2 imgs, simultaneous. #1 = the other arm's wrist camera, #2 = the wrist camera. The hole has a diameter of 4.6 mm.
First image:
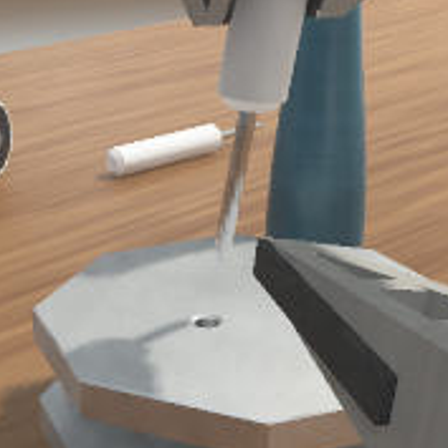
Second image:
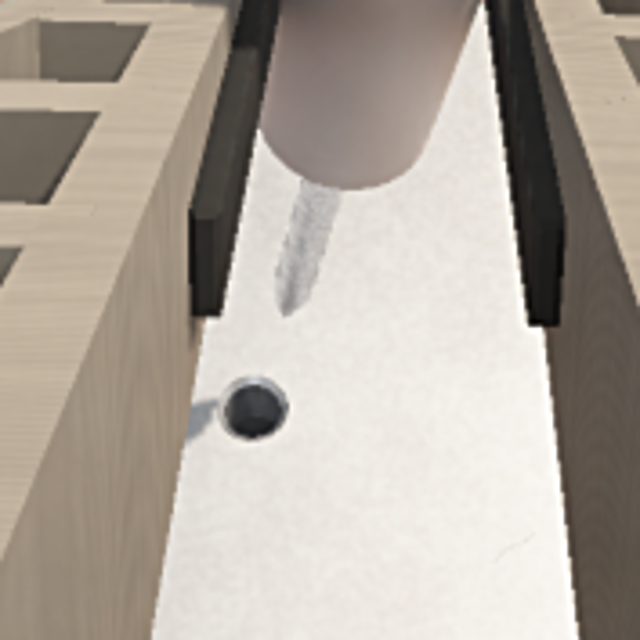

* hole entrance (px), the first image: (206, 320)
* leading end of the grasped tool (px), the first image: (218, 266)
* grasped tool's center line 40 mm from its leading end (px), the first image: (261, 41)
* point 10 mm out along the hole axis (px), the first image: (207, 270)
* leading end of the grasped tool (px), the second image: (284, 316)
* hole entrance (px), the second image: (252, 408)
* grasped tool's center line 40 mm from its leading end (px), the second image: (366, 37)
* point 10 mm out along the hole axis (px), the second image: (247, 355)
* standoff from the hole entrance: 9.2 mm
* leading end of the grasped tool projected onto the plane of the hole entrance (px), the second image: (287, 365)
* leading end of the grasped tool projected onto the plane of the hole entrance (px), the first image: (218, 311)
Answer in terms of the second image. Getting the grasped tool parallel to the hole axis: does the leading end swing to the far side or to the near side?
near side
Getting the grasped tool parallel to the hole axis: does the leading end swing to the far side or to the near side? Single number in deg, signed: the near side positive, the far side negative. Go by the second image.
1.9
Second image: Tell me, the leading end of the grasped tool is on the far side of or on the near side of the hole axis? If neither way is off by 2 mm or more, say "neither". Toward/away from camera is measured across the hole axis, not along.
far side
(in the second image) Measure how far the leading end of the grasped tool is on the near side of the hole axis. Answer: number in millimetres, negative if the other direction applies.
-3.5
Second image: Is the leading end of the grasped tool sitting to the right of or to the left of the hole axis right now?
right
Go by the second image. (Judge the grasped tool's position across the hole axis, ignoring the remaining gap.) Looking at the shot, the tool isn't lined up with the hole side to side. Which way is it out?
Right
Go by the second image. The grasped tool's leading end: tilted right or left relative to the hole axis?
left
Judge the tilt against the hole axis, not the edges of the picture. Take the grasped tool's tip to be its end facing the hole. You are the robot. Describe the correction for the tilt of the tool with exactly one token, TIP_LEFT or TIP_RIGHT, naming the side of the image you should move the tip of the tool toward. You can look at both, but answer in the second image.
TIP_RIGHT
